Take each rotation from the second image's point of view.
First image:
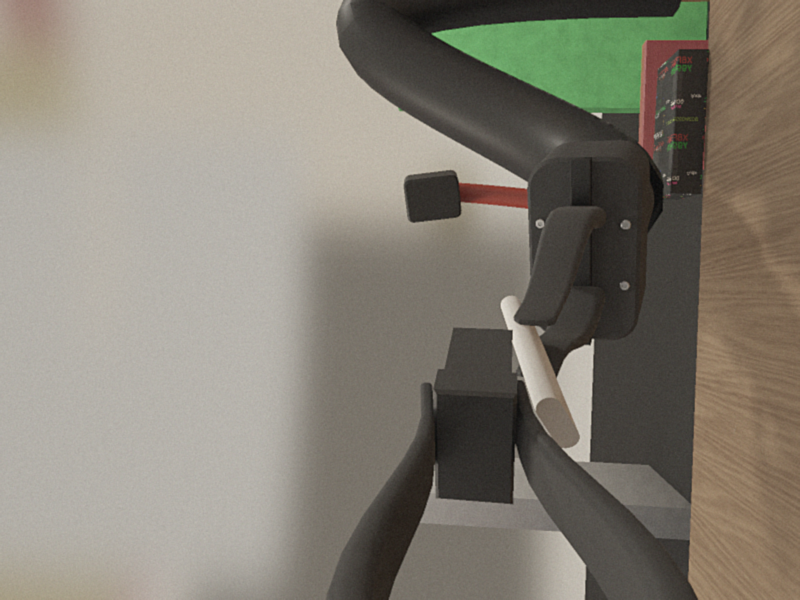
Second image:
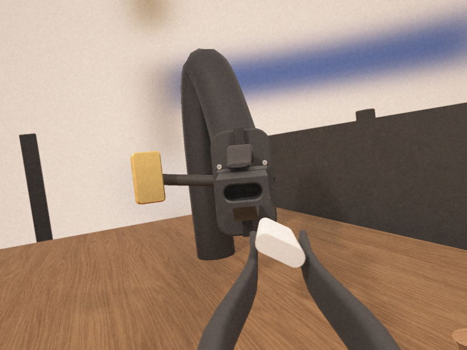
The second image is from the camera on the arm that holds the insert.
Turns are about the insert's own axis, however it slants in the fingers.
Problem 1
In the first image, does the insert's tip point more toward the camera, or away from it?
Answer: Toward

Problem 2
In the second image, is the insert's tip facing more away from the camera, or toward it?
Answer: Away

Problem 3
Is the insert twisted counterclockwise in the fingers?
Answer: No

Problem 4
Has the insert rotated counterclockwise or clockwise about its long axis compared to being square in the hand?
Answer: Clockwise
